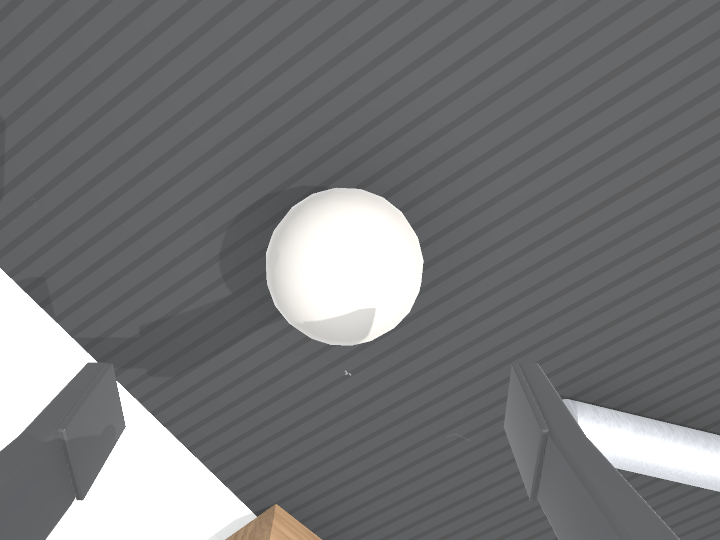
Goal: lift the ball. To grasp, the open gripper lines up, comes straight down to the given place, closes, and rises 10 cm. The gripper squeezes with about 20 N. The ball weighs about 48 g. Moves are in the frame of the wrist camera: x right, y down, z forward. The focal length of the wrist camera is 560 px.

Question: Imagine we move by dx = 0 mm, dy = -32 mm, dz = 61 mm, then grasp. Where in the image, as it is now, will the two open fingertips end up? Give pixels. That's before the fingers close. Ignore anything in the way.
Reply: [200, 254] and [458, 255]

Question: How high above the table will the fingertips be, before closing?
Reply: 33 mm

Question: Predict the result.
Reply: It's held firmly, and lifts cleanly.

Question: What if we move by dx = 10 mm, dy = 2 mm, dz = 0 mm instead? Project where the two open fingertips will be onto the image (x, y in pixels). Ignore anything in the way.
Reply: [167, 402] and [554, 402]

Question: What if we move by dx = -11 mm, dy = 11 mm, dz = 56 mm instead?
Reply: [159, 390] and [426, 390]

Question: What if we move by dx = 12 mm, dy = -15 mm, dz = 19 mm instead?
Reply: [199, 318] and [535, 318]

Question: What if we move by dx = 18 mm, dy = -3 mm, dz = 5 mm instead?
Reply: [207, 378] and [579, 378]

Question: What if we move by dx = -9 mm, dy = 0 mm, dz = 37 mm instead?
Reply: [145, 366] and [443, 366]

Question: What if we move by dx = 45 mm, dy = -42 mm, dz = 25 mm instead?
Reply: [330, 213] and [653, 213]
